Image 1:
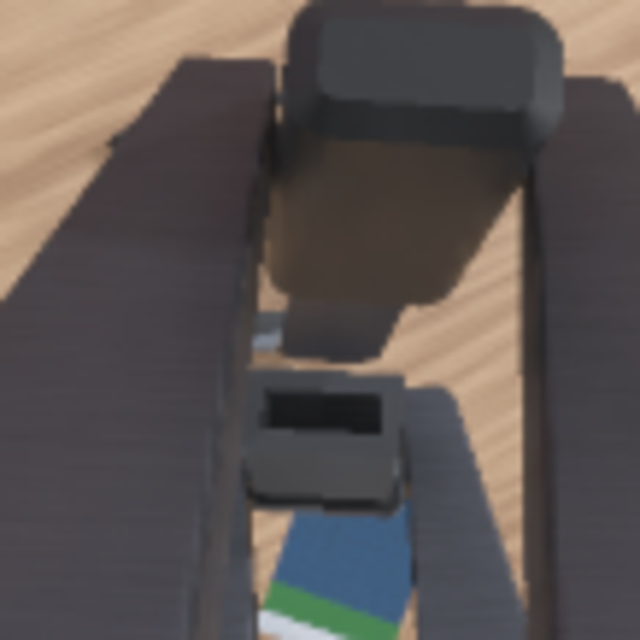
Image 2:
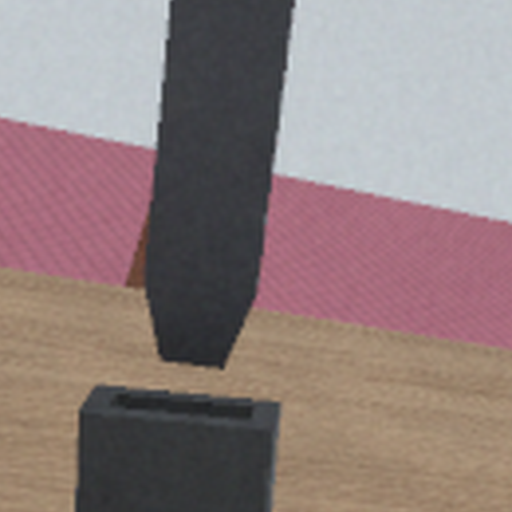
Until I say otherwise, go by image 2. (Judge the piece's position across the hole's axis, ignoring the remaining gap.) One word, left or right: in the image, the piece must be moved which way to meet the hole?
left
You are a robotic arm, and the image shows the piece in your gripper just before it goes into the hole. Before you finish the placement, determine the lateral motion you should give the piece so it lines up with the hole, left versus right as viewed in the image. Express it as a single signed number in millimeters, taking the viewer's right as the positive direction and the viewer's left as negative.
-1 mm
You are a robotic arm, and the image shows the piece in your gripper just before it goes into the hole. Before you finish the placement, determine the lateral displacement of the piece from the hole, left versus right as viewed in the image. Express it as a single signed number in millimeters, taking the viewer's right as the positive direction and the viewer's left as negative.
+1 mm
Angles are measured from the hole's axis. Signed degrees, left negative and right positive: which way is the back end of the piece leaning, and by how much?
+3°
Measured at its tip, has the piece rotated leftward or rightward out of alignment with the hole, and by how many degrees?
Leftward, 3°
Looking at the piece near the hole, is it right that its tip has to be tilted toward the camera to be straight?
Yes
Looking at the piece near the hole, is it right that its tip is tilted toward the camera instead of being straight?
No
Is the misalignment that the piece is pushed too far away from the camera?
Yes
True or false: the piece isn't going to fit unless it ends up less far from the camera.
True
